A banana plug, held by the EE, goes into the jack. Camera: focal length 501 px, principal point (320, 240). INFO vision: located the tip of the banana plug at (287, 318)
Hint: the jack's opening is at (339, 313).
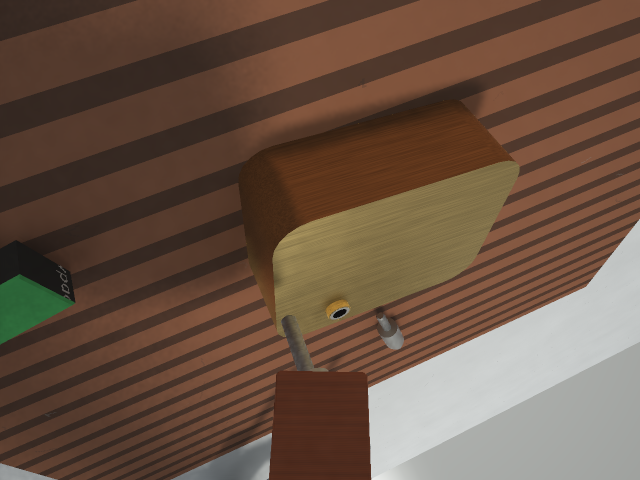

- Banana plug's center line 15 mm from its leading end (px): (305, 368)
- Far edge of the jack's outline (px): (340, 316)
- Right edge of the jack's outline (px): (346, 310)
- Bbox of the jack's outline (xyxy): [332, 308, 346, 317]
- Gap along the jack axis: 3.1 mm
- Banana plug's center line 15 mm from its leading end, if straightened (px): (310, 369)
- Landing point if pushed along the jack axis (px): (283, 308)
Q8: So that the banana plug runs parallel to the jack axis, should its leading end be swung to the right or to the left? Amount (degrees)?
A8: Left, 3°
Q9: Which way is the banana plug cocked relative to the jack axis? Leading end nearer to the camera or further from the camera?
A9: Further
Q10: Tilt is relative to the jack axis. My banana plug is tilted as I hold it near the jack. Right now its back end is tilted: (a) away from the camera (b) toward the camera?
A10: b
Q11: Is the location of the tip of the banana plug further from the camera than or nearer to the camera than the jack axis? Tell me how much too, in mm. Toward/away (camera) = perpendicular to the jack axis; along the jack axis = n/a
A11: Nearer, 19.1 mm
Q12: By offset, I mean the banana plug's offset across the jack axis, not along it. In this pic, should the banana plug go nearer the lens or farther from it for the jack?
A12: Farther
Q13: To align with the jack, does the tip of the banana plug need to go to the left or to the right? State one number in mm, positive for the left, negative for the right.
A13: -13.5
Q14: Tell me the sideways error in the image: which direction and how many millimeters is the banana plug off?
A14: Left, 13.5 mm
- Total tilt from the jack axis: 8°
